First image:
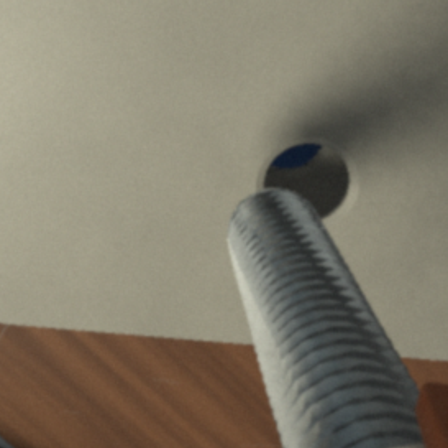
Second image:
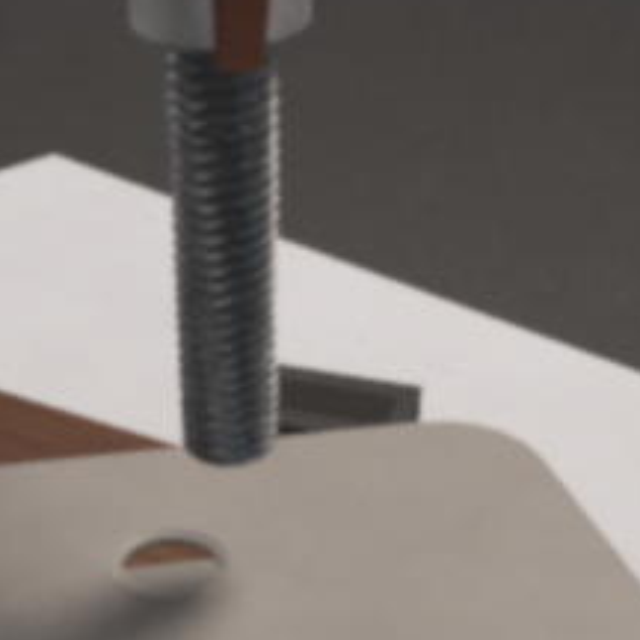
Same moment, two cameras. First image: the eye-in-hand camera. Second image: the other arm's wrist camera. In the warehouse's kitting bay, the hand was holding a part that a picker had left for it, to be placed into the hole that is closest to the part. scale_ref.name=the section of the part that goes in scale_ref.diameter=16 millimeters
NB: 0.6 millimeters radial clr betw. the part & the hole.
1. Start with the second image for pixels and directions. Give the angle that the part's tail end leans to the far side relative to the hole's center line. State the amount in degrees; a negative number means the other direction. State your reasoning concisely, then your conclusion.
If it were straight, the part would be seen about 59° from end-on
It's seen about 54° from end-on
Its tail end leans 59 - 54 = 5° to the near side, so its tip points to the far side
=> -5

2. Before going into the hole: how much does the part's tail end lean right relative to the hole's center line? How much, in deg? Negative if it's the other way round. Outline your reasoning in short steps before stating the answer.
Tip at (229, 441)
50 mm back along its center line: (223, 159)
If it were straight, that would be at (230, 148)
The difference has a component of 7.6 px left
At about 6.86 px/mm, that's 7.6 / 6.86 = 1.1 mm
Its tail end leans asin(1.1 / 50) = 1° that way, so its tip points right
=> -1

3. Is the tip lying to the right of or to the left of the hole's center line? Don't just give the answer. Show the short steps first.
Tip at (229, 441), hole at (170, 561)
Gap along the axis ≈ 23.5 mm
Pushed straight in, it lands at (228, 560)
Its miss has a component of 58.4 px right
Scale that way ≈ 5.83 px/mm
Offset = 58.4 / 5.83 = 10.0 mm
=> Right
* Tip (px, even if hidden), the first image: (272, 230)
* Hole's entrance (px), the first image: (307, 186)
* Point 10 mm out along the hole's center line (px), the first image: (316, 208)
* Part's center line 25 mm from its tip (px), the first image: (302, 301)
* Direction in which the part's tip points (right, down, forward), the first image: [-0.05, -0.26, 0.97]
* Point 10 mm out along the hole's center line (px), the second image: (169, 512)
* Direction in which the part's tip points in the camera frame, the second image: [0.06, 0.84, 0.54]
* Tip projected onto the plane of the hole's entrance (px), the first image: (258, 174)
